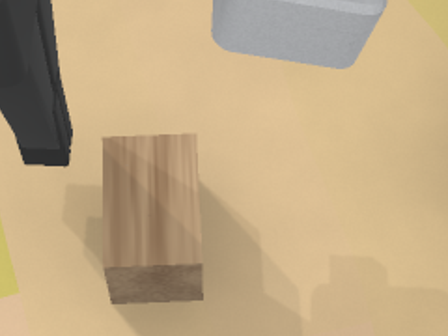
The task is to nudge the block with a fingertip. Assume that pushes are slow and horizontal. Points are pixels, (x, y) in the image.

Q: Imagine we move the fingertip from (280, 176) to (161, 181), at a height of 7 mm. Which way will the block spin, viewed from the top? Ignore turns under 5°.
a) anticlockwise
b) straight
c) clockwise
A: a
